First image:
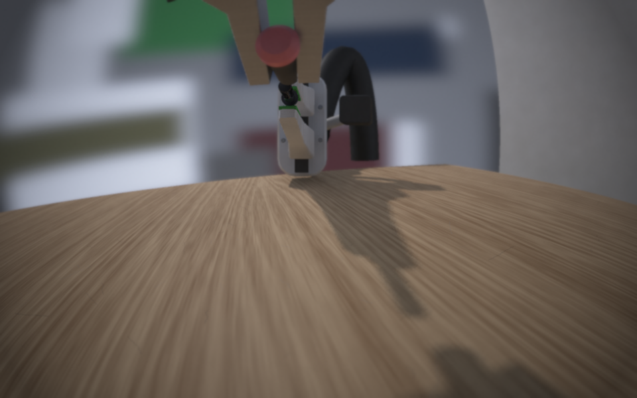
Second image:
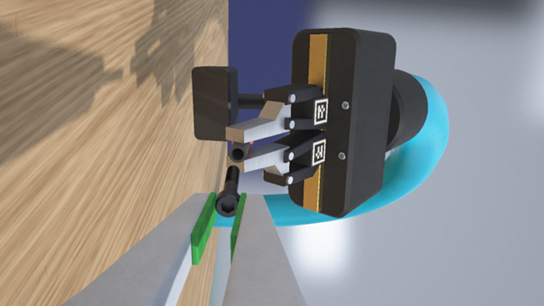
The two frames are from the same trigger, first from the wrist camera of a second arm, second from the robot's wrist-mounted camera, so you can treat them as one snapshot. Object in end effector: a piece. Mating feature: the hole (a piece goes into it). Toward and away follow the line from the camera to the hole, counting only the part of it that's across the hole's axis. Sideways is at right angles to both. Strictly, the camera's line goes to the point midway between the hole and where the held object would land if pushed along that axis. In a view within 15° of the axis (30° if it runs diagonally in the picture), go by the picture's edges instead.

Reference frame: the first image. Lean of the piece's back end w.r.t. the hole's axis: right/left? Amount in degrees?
left, 1°

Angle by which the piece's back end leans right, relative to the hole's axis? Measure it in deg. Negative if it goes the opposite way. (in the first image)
-1

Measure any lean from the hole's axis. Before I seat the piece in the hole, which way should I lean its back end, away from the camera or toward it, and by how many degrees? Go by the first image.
Toward the camera, by 4 degrees.

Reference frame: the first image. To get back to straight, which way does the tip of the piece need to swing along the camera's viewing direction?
Away from the camera
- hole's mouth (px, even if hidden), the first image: [288, 73]
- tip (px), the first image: [284, 85]
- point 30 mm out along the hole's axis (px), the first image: [295, 92]
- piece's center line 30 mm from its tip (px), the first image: [289, 97]
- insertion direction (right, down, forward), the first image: [0.00, 0.17, -0.98]
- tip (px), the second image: [233, 170]
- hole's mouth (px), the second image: [237, 154]
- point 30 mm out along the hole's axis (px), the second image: [230, 173]
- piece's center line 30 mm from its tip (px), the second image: [229, 199]
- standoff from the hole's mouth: 15.6 mm
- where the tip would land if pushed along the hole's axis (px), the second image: [237, 161]
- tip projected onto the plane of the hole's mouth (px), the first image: [279, 75]

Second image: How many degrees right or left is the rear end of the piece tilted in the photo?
4° right.

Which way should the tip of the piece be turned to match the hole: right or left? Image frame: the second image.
Right
